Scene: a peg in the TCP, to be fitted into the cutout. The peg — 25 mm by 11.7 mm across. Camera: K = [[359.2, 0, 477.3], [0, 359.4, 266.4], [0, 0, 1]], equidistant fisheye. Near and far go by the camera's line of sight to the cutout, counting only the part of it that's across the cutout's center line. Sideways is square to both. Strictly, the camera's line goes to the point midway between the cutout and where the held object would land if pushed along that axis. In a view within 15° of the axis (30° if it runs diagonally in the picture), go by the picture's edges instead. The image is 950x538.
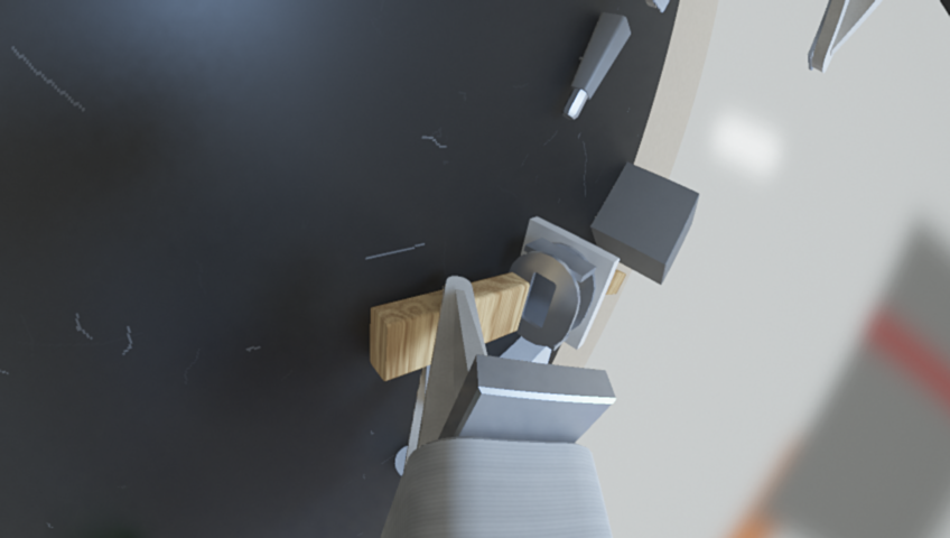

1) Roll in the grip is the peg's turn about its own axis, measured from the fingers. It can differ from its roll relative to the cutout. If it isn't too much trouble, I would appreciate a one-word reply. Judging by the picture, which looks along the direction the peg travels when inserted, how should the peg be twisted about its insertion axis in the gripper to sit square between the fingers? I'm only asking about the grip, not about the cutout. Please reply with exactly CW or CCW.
CW
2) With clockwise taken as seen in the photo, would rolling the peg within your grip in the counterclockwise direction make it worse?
Yes
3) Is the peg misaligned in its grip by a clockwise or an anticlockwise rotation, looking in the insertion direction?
Anticlockwise
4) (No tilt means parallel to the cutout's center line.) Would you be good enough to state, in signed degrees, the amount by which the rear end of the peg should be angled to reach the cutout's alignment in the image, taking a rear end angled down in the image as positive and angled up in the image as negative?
+8.8°
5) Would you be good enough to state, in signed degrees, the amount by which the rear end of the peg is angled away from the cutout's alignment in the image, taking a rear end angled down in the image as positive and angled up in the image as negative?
-8.8°
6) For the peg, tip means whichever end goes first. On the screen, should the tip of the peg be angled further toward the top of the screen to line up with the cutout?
Yes
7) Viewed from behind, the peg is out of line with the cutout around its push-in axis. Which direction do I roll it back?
Clockwise
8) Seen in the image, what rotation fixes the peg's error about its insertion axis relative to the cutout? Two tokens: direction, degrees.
clockwise 3.3
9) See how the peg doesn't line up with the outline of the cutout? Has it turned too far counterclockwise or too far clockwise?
counterclockwise
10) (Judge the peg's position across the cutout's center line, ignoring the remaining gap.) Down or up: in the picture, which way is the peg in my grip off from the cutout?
up
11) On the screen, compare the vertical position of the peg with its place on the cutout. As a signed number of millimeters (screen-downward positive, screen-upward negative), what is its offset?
-5.4 mm
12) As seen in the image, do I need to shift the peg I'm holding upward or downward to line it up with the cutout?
downward
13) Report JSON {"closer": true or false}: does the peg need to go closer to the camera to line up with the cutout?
{"closer": true}
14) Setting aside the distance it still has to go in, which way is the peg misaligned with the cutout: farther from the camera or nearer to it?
Farther
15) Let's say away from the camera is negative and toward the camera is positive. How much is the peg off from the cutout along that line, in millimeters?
-7.3 mm
